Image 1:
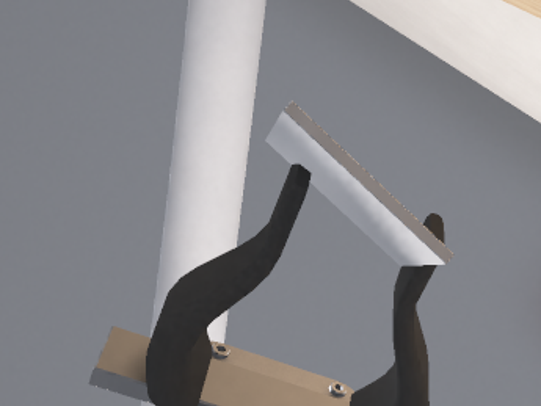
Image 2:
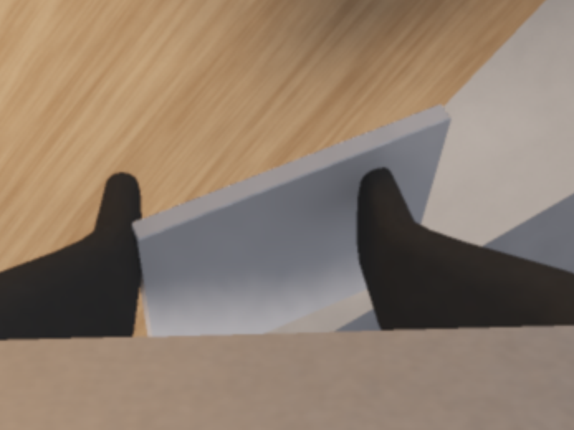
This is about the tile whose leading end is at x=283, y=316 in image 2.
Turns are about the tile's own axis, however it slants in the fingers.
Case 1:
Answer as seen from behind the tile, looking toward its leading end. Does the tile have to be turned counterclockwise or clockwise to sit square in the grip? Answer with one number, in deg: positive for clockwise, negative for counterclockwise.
23
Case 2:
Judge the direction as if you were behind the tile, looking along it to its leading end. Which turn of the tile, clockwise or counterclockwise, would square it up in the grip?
clockwise
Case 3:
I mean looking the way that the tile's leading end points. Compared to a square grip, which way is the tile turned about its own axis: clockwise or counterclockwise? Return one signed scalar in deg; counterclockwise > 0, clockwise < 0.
23
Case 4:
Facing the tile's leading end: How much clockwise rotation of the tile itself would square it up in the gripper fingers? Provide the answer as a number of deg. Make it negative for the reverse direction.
-23
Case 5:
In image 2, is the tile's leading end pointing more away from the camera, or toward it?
away
